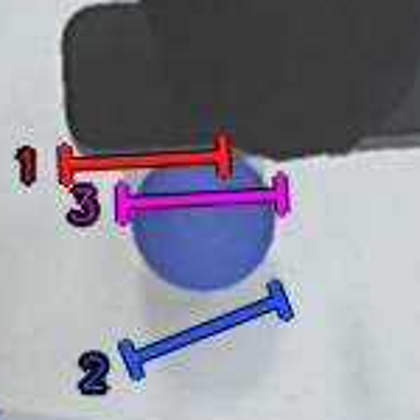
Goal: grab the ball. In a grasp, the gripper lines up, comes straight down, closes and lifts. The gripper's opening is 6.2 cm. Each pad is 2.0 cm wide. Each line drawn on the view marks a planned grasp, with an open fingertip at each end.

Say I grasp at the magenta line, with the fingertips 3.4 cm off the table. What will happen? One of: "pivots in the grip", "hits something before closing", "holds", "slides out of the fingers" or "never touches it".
holds
